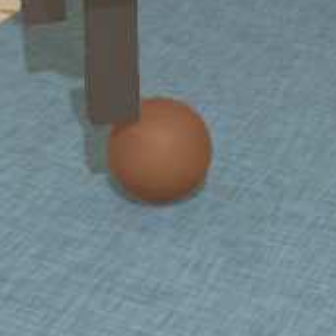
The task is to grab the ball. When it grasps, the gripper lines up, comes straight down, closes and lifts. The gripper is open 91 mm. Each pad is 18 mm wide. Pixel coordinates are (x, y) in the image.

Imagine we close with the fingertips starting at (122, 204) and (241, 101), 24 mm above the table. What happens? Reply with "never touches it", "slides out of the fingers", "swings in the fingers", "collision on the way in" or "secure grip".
secure grip
